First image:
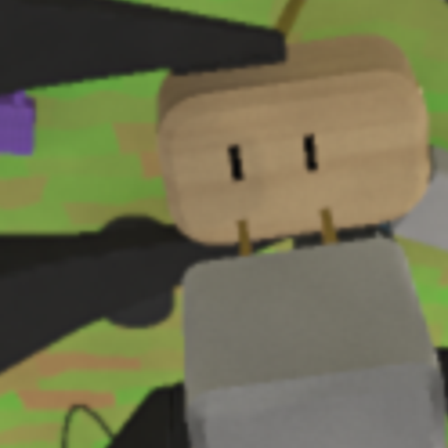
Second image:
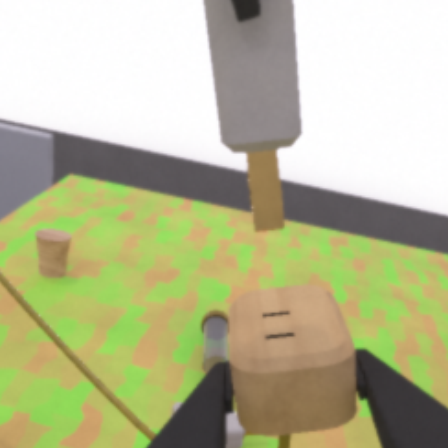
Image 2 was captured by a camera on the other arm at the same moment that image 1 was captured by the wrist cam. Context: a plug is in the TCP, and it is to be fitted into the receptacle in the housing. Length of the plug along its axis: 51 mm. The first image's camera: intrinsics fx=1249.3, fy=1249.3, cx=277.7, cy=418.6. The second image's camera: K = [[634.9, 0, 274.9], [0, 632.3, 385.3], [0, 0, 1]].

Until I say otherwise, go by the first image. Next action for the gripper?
It's lined up and straight, so guide it straight in.
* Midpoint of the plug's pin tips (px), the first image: (285, 230)
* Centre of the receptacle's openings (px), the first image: (273, 158)
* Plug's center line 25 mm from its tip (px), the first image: (300, 320)
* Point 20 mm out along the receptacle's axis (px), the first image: (282, 215)
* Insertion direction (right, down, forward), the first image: [-0.08, -0.61, 0.79]
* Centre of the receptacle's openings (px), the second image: (277, 324)
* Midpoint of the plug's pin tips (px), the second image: (267, 221)
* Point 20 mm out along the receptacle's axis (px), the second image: (269, 243)
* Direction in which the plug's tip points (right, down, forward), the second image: [0.09, 0.86, 0.50]
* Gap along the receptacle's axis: 24.7 mm
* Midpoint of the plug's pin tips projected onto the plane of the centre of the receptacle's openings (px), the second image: (277, 324)
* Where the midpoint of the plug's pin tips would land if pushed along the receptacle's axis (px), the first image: (273, 158)
